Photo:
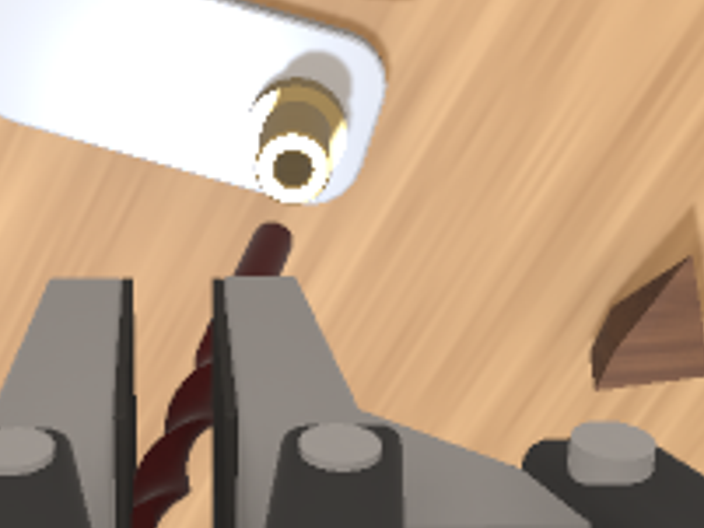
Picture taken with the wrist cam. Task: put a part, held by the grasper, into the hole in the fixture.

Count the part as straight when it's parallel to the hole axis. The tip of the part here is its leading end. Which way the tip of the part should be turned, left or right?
It should be turned to the left.
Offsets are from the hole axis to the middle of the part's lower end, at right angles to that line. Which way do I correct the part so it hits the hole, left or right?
right
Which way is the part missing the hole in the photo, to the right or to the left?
It's missing it to the left.
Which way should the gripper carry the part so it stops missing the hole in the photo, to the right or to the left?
It should carry it to the right.
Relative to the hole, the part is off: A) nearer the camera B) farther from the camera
A
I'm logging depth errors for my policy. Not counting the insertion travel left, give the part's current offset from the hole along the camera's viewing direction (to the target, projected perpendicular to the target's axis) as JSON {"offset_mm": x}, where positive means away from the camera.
{"offset_mm": -2}
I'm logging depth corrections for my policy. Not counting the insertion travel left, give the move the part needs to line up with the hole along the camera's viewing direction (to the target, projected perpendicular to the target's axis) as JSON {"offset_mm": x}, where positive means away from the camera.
{"offset_mm": 2}
